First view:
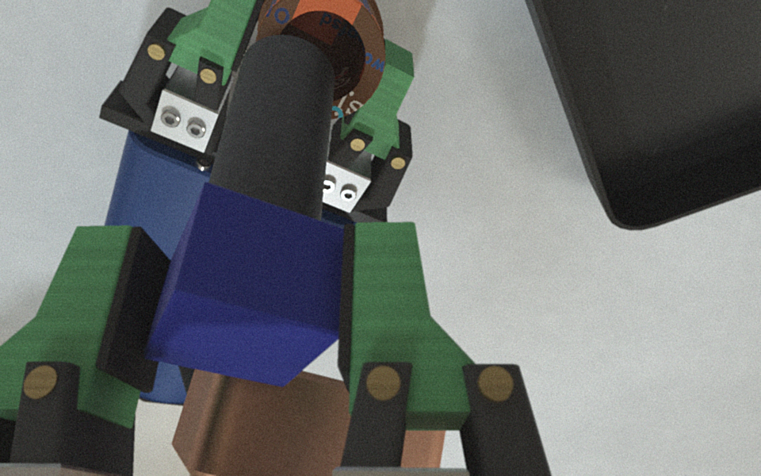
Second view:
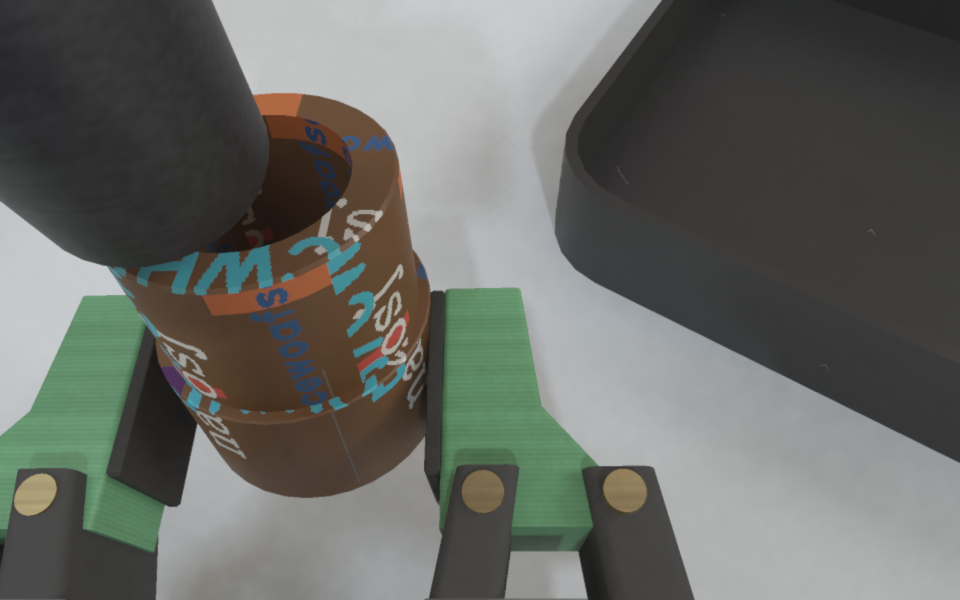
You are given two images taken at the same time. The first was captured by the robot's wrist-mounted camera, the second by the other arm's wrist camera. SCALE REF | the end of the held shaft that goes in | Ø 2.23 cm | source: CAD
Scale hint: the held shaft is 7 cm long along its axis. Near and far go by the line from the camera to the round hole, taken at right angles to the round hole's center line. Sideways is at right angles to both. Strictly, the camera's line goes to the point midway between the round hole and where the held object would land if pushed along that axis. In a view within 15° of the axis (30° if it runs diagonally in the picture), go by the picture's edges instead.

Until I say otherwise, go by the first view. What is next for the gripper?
Tilt the held shaft's tail end 20° closer to the camera, pivoting on its tip. Shift the held shaft 7.3 mm right and 3.4 mm closer to the camera. Then push it straight in.
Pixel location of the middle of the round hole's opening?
(320, 58)
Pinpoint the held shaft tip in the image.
(288, 76)
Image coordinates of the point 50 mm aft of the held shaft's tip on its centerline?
(256, 247)
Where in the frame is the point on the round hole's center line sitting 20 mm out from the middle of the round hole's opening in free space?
(320, 85)
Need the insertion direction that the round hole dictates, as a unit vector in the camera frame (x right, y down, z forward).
[-0.08, -0.56, 0.82]
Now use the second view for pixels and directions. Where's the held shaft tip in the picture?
(148, 158)
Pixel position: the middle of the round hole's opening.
(246, 177)
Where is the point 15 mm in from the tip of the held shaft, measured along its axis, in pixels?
(60, 44)
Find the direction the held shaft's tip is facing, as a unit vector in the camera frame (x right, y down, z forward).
[-0.03, 0.35, 0.94]
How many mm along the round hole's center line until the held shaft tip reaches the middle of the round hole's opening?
7.0 mm
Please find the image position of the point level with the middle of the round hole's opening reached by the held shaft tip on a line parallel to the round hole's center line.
(176, 213)
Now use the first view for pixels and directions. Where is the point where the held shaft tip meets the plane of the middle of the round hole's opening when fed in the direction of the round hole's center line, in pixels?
(289, 67)
